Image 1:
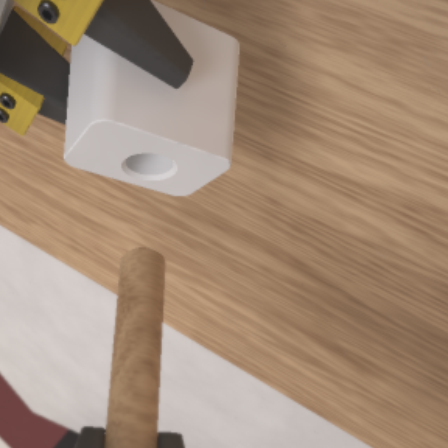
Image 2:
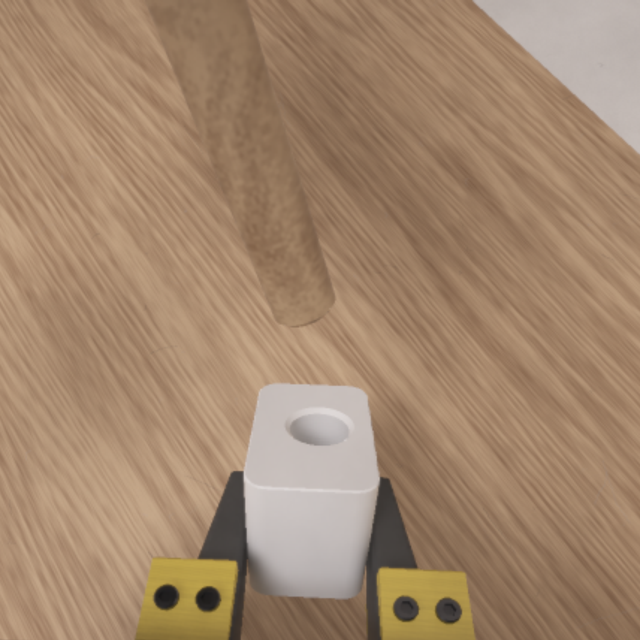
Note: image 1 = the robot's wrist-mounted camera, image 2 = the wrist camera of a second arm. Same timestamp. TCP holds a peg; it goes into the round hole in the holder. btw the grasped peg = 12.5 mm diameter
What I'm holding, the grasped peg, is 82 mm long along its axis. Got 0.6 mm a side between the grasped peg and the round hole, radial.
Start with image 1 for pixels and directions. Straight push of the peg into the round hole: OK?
Not yet. Swing the peg's tail end 22° away from the camera, pivoting on its tip. Shift the peg 4.5 mm away from the camera. Then guide it straight in.
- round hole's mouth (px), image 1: [149, 167]
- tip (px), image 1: [143, 259]
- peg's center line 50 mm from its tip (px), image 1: [131, 428]
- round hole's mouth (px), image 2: [319, 425]
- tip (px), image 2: [306, 311]
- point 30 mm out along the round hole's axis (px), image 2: [327, 296]
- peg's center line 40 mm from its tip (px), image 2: [220, 69]
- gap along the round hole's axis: 27.7 mm
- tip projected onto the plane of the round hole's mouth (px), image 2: [301, 429]
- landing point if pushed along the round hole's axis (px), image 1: [150, 159]
